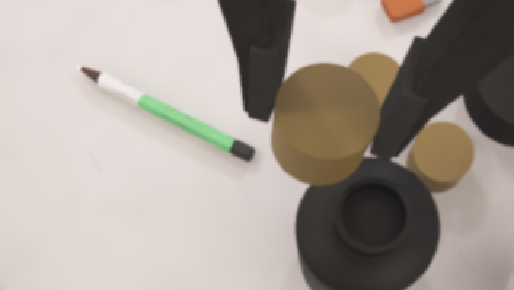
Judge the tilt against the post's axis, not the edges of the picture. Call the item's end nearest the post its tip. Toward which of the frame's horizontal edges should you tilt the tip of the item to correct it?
Toward the top edge
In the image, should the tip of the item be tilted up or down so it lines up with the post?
up
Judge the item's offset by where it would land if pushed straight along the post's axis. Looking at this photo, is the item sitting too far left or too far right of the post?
It's sitting too far left.
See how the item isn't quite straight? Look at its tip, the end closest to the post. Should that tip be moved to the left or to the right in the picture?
Right
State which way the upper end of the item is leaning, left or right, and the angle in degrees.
Right, 7 degrees
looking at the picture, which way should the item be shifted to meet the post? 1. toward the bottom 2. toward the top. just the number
1
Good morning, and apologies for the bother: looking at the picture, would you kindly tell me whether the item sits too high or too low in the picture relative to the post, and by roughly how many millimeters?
Too high, by 21.2 mm
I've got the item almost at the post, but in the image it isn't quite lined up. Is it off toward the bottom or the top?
top
